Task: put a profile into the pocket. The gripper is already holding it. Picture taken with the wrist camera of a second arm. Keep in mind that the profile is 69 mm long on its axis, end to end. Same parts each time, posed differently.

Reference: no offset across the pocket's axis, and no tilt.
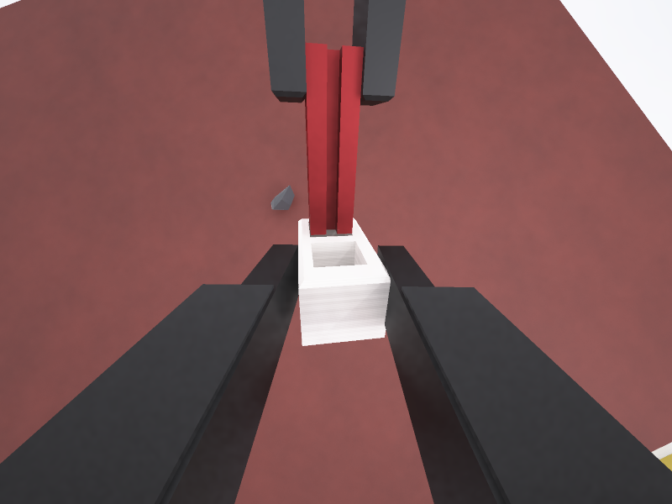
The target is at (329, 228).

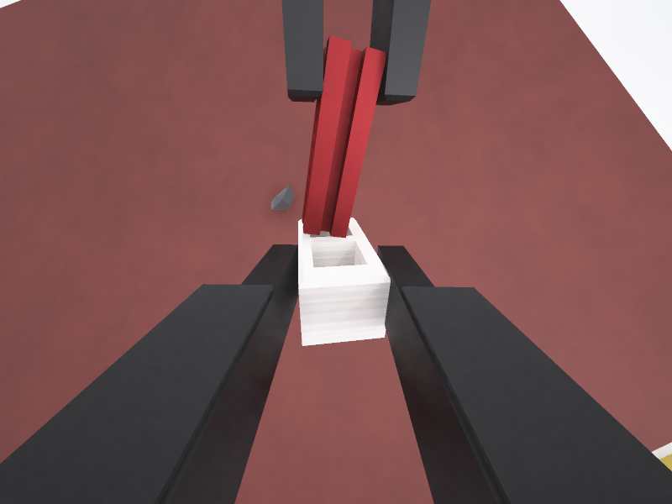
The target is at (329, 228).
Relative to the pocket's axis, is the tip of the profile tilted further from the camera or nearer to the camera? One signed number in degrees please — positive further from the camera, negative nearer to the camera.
-1
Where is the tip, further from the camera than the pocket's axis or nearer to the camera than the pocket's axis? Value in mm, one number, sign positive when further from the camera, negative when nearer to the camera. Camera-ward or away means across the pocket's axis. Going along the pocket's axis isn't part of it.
-3.7
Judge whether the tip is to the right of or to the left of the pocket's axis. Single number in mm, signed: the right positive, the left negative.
-3.4

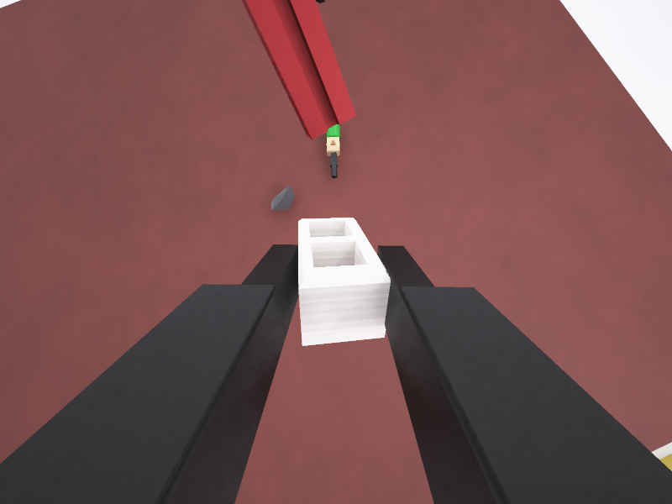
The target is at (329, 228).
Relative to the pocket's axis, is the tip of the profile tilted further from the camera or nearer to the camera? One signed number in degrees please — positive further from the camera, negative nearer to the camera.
+8
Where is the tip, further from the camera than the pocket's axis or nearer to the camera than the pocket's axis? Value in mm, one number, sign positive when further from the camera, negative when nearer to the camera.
+4.6
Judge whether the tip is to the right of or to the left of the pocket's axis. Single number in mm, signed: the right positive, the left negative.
-0.4

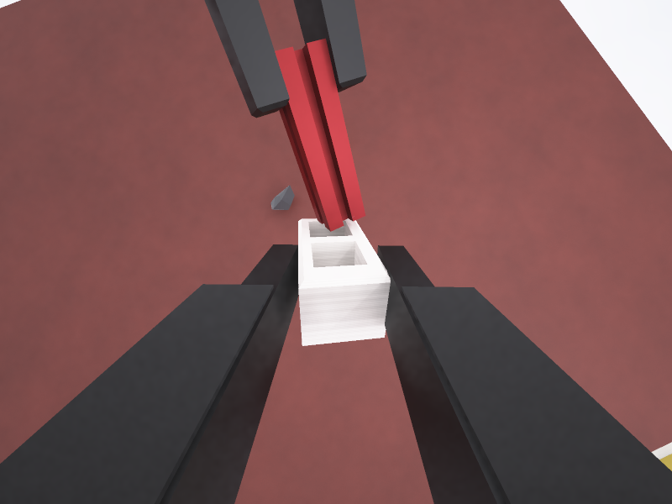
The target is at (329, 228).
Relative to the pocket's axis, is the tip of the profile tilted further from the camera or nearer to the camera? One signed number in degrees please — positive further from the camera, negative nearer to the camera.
+4
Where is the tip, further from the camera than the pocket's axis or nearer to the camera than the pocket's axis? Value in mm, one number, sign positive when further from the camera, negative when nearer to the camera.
+5.4
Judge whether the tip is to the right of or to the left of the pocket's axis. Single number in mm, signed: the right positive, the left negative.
+5.7

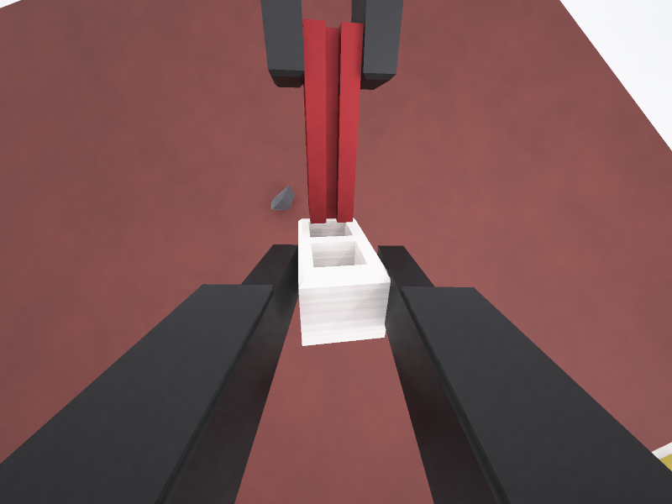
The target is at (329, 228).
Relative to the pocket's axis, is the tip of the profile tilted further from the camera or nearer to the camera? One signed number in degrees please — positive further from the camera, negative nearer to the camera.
0
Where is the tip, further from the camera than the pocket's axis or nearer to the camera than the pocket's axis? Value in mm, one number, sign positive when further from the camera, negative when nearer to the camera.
0.0
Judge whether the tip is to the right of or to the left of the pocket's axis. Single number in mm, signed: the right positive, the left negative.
0.0

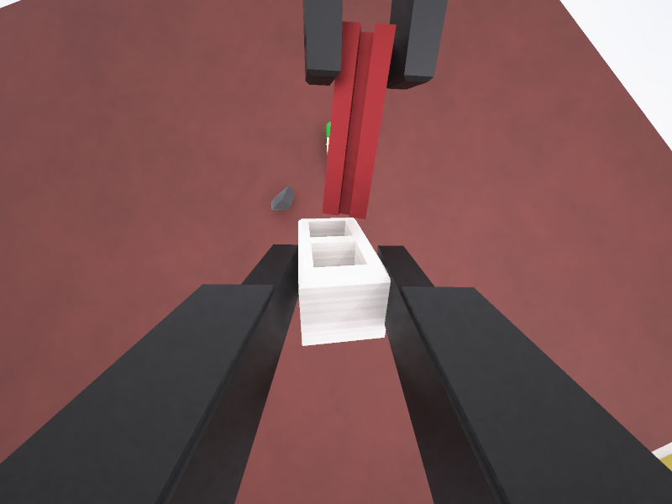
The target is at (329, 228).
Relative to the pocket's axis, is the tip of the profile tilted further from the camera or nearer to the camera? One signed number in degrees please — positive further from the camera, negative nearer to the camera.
-9
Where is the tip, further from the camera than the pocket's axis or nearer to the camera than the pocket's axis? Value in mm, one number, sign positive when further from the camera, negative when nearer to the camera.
-1.5
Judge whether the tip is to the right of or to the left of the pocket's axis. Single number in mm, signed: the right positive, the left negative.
+8.2

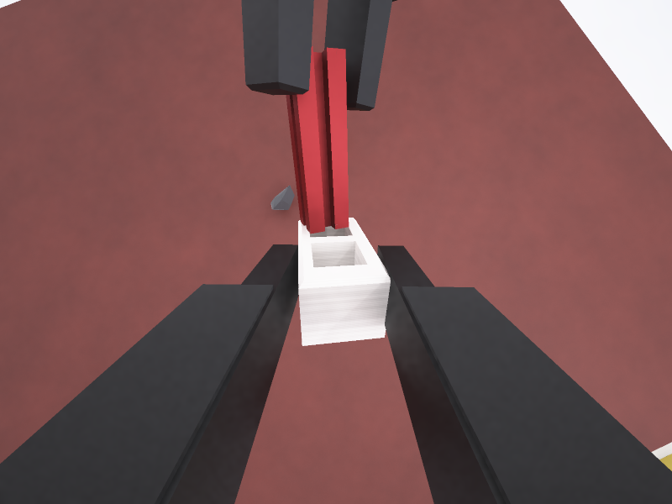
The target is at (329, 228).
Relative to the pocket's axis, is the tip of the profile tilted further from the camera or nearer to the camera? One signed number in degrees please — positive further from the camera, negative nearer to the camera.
-2
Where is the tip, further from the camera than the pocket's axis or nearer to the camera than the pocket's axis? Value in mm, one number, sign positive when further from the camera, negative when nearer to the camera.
+2.5
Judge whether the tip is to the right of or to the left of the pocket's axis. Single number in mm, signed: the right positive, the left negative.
-2.9

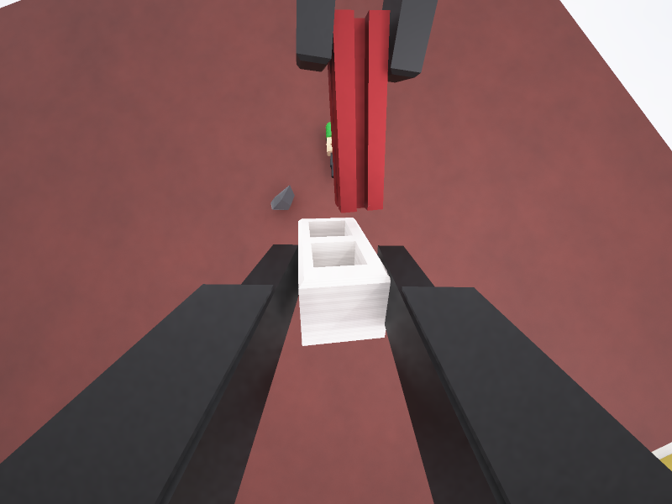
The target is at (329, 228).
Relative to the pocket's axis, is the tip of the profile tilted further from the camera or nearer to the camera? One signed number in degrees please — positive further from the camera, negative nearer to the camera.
-3
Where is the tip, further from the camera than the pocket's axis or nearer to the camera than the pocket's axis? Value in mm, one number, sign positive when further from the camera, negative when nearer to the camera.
+3.1
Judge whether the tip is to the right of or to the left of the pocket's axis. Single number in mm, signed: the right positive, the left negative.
+13.9
